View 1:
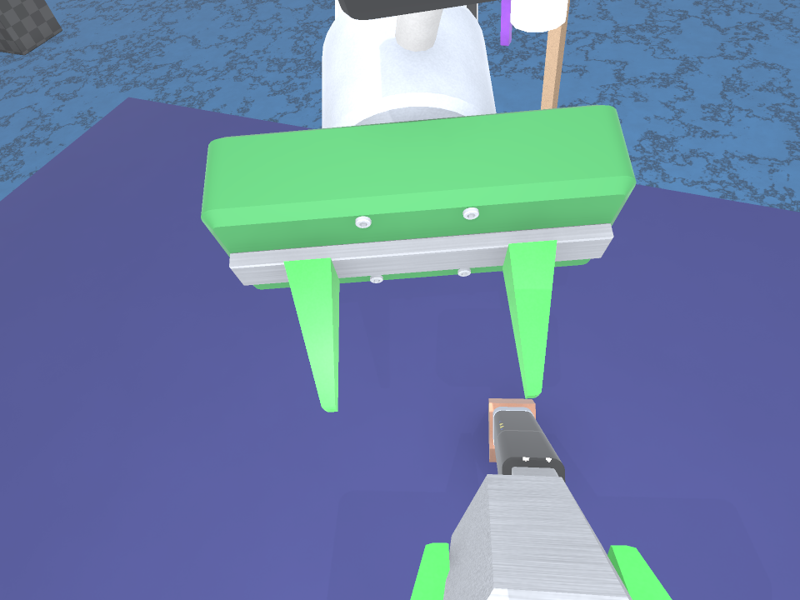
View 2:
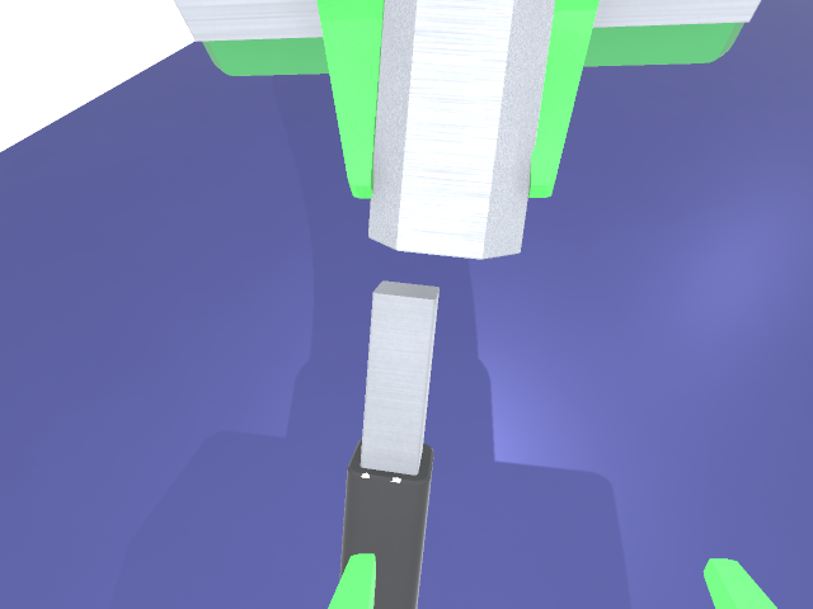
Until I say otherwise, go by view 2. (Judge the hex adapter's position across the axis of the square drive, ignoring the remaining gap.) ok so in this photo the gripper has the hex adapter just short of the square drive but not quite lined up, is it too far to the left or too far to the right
too far to the right
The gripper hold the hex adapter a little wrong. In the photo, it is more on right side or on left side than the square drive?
Right side
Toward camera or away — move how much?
5 mm away from the camera.
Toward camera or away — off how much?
5 mm toward the camera.
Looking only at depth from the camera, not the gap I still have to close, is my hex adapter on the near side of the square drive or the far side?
It's on the near side.
